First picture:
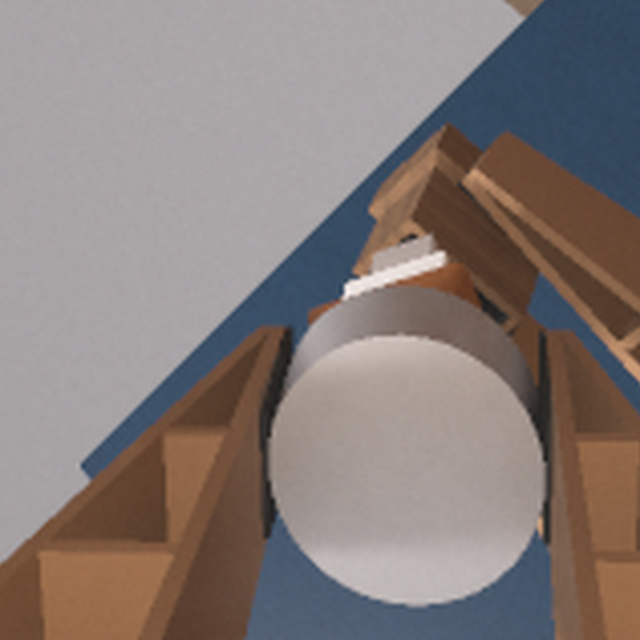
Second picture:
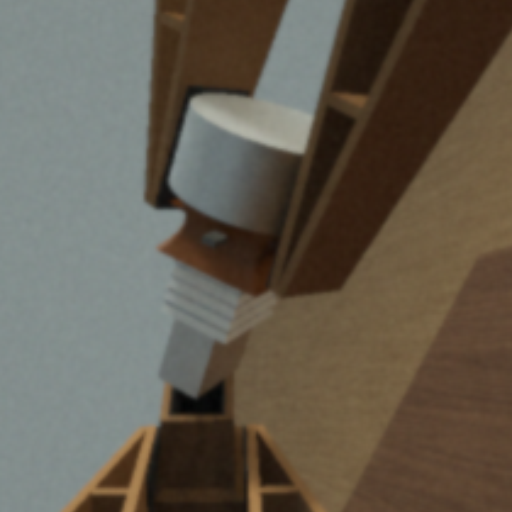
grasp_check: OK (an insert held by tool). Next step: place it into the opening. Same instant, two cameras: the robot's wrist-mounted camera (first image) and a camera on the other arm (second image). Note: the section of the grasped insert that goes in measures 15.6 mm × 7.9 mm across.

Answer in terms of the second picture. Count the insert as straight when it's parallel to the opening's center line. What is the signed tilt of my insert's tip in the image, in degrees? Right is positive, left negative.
-17°
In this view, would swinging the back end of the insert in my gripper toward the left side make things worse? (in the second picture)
No
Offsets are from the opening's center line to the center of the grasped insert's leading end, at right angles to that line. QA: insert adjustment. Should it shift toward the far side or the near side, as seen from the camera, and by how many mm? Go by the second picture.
Near side, 1.7 mm
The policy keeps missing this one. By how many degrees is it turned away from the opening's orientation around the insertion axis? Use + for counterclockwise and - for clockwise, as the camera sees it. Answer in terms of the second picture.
-28°
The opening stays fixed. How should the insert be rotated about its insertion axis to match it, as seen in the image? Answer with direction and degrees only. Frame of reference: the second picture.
counterclockwise 28 degrees
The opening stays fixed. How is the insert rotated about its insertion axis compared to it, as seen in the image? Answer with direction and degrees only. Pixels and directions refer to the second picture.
clockwise 28 degrees
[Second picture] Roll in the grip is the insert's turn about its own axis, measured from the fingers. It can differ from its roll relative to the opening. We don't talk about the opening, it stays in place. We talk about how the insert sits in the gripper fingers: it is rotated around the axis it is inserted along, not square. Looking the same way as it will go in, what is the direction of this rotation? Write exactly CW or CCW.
CCW
